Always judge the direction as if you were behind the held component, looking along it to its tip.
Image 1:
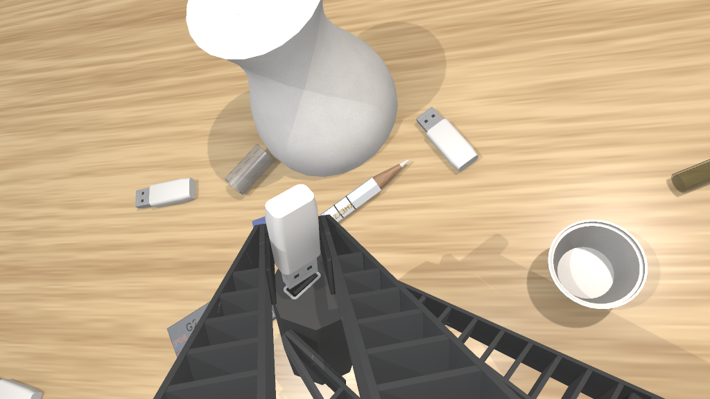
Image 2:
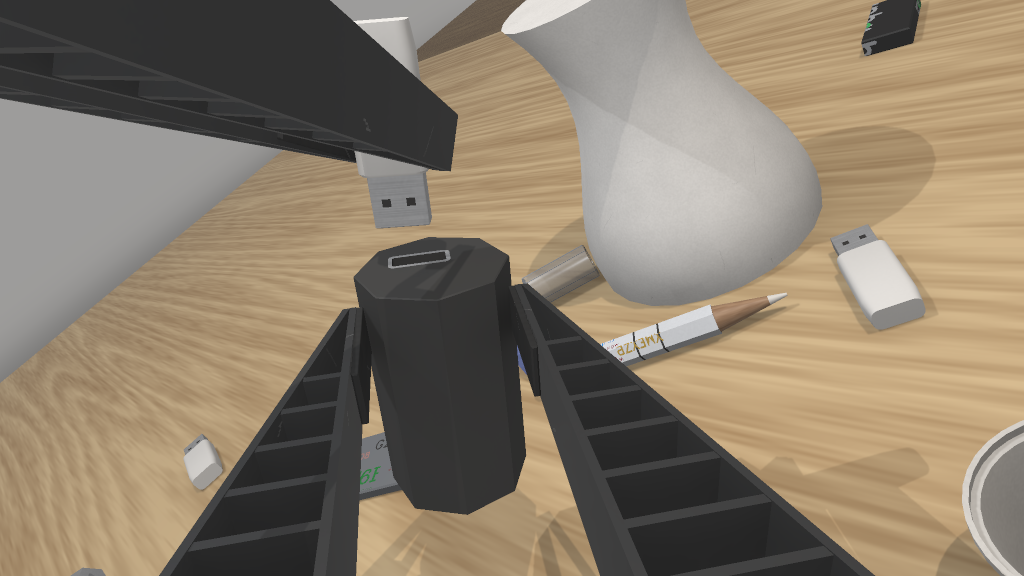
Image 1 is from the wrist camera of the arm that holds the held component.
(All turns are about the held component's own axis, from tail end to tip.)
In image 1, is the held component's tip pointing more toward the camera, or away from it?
away

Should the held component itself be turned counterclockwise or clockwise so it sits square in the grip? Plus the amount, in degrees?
27.2° clockwise

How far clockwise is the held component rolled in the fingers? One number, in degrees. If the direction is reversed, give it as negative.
-27.2
